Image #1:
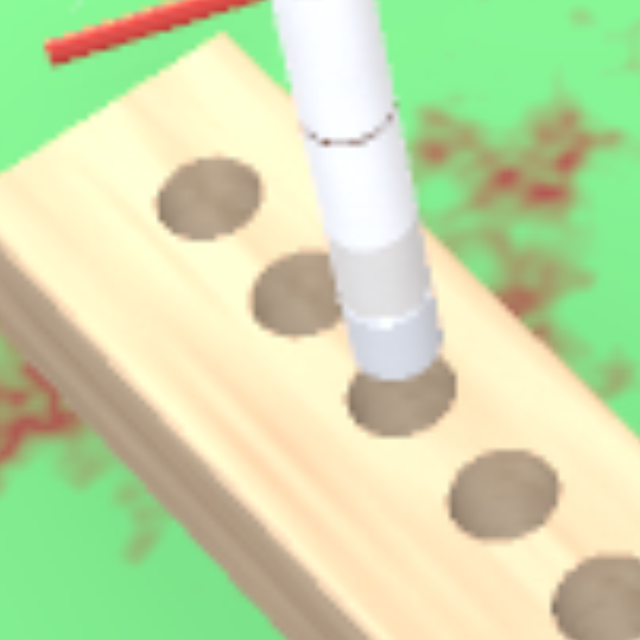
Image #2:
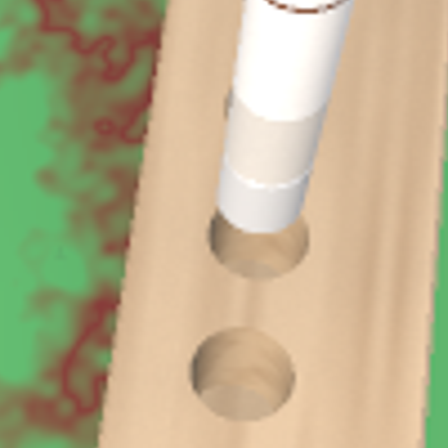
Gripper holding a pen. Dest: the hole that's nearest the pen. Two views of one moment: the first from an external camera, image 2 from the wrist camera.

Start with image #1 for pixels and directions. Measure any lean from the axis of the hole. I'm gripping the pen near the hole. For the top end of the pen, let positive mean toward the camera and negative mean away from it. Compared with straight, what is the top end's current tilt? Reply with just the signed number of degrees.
3
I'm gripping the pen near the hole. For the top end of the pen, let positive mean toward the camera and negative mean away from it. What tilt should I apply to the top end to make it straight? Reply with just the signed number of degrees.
-3
